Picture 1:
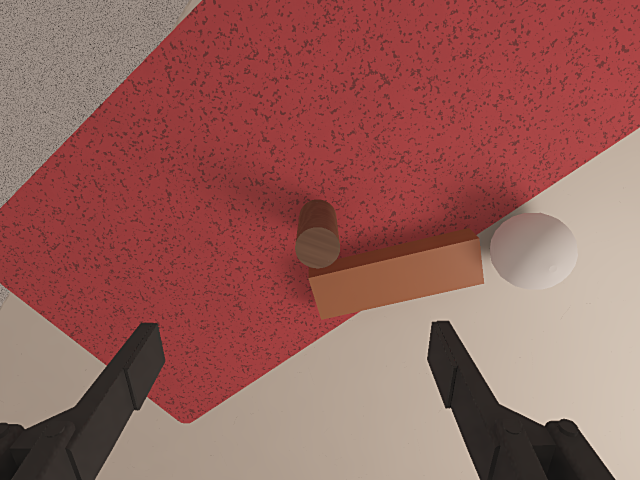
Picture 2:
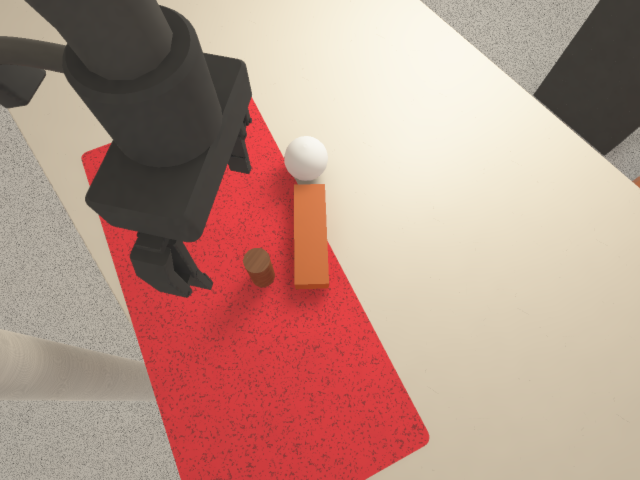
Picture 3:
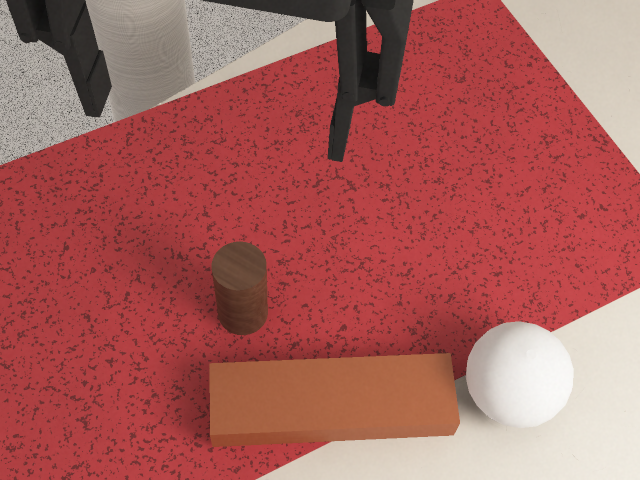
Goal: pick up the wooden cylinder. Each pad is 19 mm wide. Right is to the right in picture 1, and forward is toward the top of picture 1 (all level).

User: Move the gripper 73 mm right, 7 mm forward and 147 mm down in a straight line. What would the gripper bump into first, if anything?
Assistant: The wooden cylinder
